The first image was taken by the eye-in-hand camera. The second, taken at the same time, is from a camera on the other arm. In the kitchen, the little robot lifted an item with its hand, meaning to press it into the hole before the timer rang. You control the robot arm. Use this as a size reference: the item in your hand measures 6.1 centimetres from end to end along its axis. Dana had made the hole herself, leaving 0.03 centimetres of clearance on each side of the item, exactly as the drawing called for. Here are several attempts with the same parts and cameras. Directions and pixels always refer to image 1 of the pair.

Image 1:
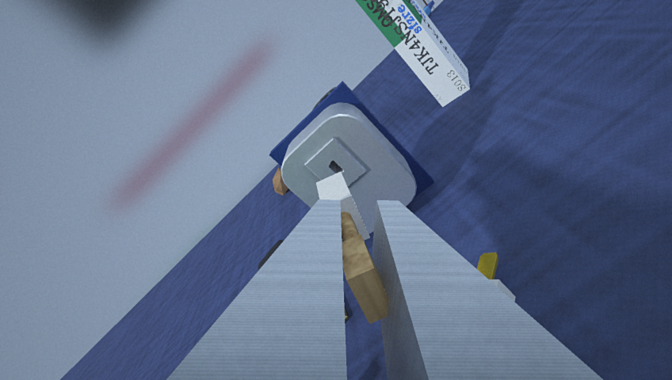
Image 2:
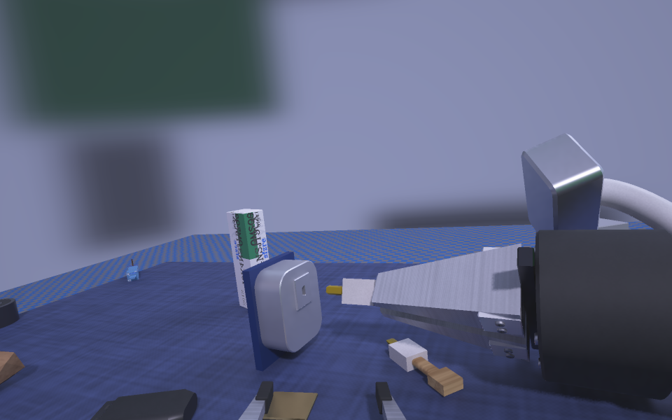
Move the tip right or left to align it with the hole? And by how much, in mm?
0.9 mm right

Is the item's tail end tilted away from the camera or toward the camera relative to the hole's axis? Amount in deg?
4° toward

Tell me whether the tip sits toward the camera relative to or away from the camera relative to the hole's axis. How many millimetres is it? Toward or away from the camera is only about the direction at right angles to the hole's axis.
1.4 mm toward

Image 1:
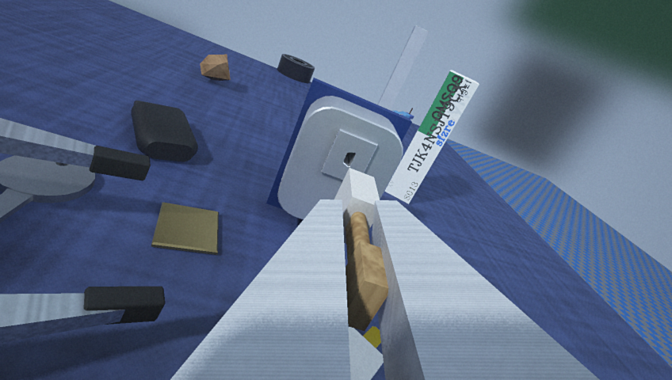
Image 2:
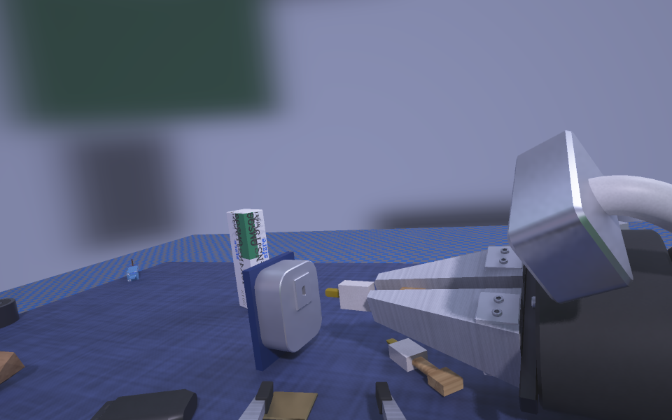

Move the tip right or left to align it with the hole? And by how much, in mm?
0.0 mm

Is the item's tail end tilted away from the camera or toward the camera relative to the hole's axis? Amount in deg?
0°

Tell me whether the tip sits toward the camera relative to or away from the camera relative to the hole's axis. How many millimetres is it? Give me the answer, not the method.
0.1 mm away
